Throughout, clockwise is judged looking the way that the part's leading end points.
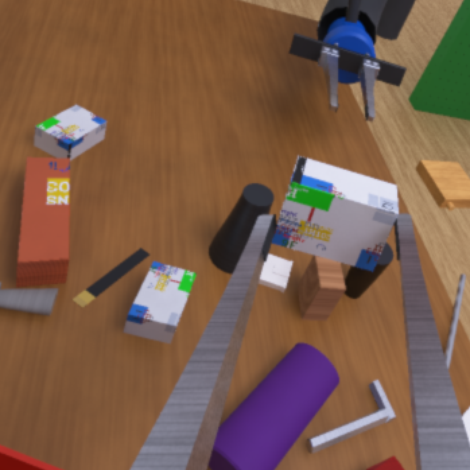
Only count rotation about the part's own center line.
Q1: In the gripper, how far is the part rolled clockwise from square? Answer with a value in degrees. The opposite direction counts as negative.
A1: 20
